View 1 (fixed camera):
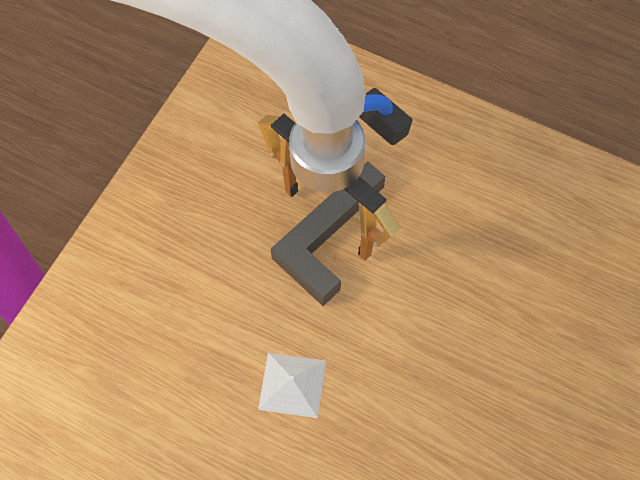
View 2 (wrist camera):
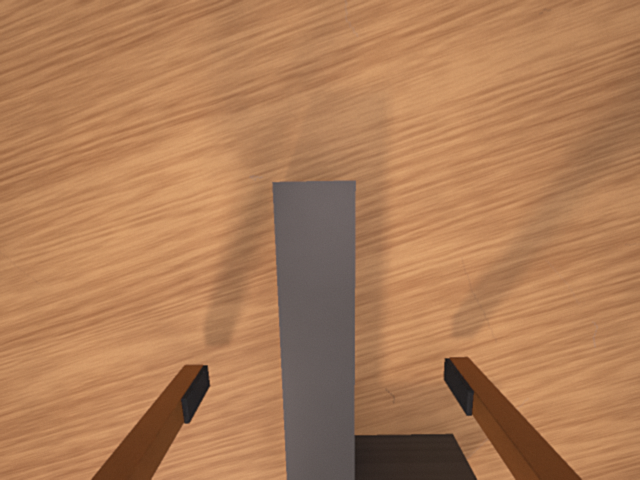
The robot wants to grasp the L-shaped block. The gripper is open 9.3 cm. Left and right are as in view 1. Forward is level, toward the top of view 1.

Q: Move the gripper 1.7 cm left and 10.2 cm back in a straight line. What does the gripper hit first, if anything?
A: The L-shaped block
